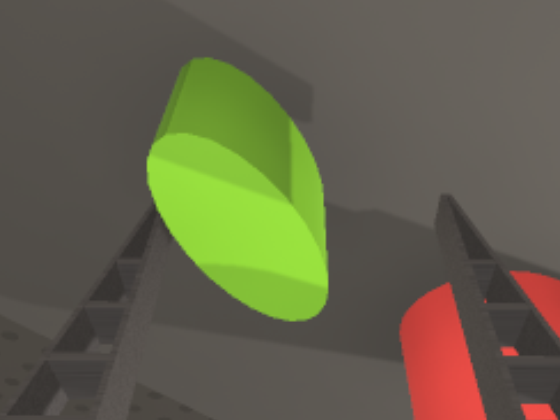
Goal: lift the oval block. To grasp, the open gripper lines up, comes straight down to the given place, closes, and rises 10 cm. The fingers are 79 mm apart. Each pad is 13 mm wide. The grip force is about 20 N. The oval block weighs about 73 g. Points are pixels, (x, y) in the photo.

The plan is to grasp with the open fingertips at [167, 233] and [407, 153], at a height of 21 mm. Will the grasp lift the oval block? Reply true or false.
true
